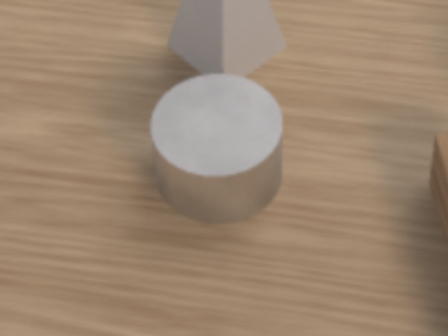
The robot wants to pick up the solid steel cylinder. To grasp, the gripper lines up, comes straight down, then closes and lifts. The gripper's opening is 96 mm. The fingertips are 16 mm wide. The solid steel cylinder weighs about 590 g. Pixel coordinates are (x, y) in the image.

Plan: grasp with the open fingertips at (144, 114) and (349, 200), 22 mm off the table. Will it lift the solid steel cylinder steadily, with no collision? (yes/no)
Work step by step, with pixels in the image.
Way in: clear.
The fingers overlap it by 11 mm from their tips.
Width at the pads: 53 mm
Once gripped, the pads press on it head-on.
Weight: about 590 g
Center of mass: (217, 148), 2 mm horizontally from the middle of where it's gripped
The pads can hold that.
Answer: yes
